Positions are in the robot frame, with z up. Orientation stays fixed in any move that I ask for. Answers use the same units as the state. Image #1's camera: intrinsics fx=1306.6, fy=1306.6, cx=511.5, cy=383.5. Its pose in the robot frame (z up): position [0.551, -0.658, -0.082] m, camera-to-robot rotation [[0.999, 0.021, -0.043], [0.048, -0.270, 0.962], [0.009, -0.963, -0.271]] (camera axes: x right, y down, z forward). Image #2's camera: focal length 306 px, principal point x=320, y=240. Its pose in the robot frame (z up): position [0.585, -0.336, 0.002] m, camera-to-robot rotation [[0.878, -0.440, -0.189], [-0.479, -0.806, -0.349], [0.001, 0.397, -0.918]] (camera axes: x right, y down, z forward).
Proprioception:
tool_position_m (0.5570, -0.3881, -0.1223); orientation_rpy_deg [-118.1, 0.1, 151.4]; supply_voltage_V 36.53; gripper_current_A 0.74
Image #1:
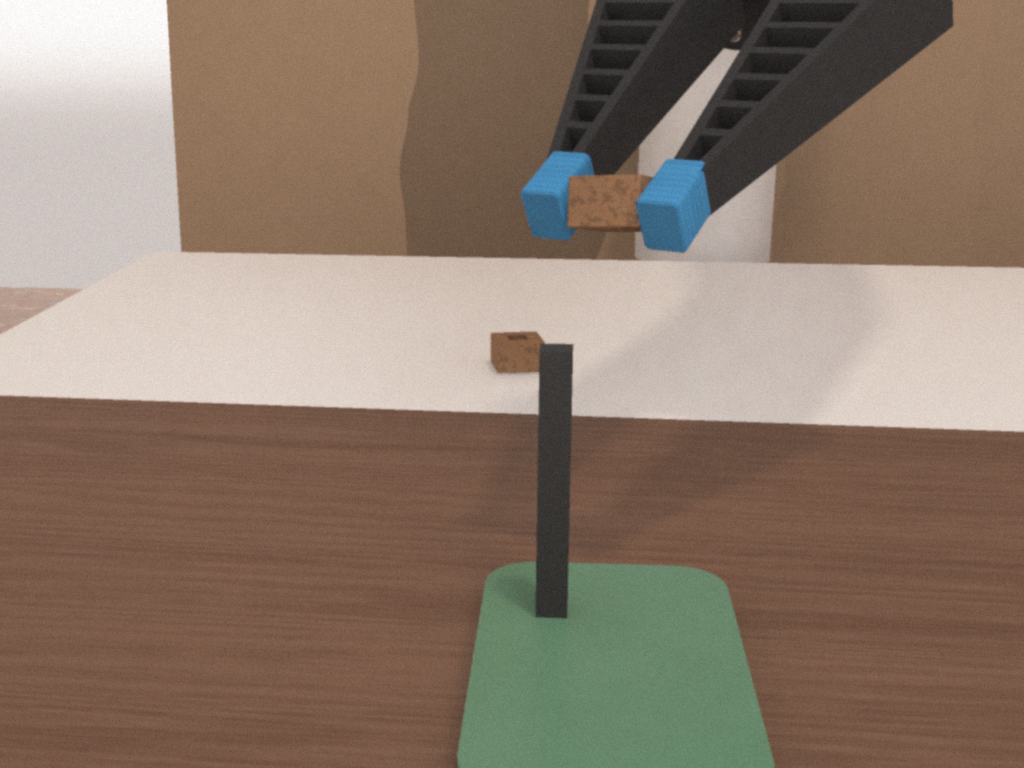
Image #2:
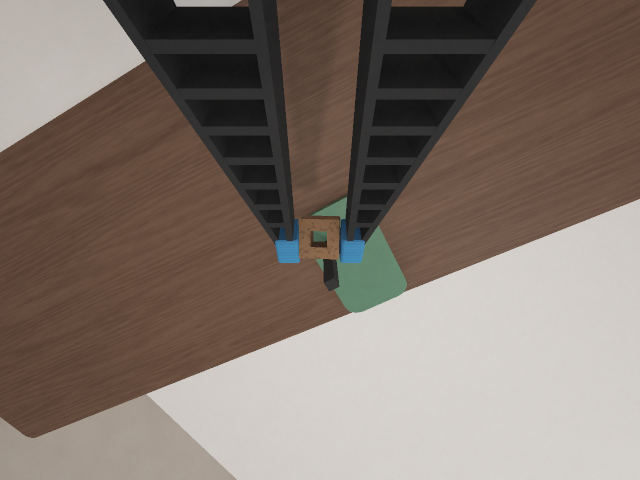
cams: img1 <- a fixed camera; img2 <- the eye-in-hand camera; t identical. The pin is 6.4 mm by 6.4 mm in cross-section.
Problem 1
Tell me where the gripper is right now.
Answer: (0.5570, -0.3881, -0.1223)

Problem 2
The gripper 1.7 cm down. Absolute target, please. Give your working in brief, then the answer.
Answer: Now at (0.5570, -0.3881, -0.1223)
Move by (0.0000, 0.0000, -0.0170)
x: 0.5570 + 0.0000 = 0.5570
y: -0.3881 + 0.0000 = -0.3881
z: -0.1223 - 0.0170 = -0.1393
=> (0.5570, -0.3881, -0.1393)

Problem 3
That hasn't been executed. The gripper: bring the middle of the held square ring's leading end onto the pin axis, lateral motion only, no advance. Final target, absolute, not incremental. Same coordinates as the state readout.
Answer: (0.5445, -0.4233, -0.1223)
